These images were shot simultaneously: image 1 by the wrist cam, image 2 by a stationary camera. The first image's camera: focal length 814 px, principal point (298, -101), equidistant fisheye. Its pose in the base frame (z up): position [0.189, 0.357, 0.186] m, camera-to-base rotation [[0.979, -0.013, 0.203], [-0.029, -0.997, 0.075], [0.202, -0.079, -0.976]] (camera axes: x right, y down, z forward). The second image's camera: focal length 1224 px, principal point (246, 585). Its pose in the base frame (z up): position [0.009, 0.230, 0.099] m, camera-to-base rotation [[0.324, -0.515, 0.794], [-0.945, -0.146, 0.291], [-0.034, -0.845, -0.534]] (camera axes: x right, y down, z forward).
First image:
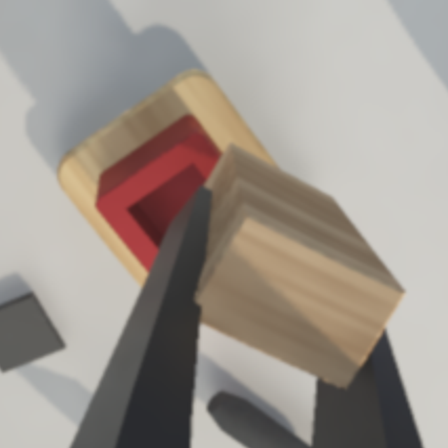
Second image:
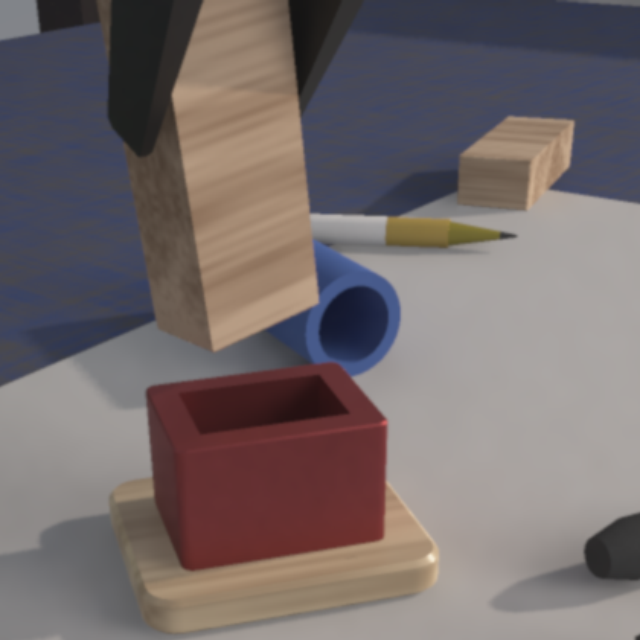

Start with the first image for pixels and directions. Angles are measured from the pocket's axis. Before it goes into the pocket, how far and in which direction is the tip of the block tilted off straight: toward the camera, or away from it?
6° away from the camera

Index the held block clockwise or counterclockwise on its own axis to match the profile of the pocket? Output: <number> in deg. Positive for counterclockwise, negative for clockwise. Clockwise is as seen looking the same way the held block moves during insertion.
-25

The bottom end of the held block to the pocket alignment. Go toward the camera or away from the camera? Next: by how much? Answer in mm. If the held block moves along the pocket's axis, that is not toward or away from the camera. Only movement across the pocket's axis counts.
Away, 4.3 mm

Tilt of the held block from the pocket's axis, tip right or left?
Right

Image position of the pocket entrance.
(195, 231)

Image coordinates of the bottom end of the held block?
(262, 202)

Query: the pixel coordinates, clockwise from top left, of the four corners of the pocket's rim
(125, 208), (193, 162), (263, 251), (197, 296)

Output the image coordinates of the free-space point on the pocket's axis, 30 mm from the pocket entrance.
(207, 280)

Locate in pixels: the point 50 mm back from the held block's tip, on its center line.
(285, 272)

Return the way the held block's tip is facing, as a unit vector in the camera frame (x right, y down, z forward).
[-0.11, 0.15, 0.98]

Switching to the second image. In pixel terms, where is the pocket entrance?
(262, 403)

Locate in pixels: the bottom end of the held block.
(238, 317)

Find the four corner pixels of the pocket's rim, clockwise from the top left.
(178, 392), (319, 374), (350, 413), (200, 434)

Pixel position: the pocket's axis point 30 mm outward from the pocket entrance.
(257, 235)

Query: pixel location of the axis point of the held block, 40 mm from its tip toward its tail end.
(206, 93)

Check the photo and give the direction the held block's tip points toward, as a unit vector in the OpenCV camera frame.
[0.13, 0.81, 0.58]

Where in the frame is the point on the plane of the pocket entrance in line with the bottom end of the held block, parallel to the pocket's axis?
(240, 369)

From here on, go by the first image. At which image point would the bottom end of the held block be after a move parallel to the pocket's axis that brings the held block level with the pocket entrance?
(254, 190)

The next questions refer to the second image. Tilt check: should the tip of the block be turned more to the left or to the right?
left

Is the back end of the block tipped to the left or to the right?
left
